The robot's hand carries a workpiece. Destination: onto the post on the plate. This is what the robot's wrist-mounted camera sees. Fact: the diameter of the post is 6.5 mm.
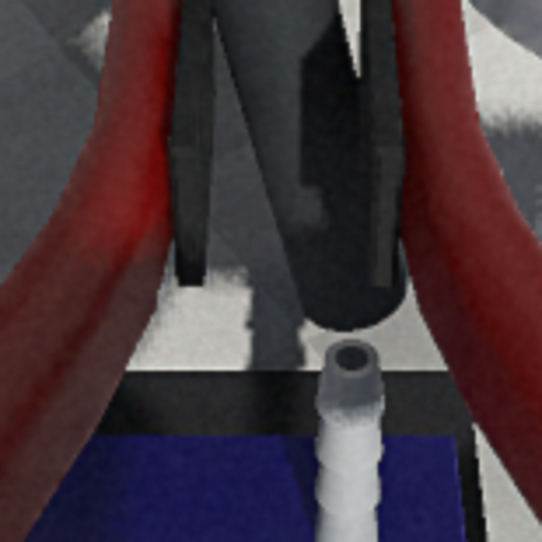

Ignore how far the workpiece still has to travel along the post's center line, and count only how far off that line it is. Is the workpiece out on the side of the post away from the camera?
No
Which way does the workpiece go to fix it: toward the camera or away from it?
Away from the camera, 3.6 mm.
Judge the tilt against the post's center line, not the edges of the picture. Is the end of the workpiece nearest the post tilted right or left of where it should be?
right
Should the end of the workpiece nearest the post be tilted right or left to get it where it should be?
left
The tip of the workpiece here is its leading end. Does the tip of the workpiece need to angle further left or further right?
Further left
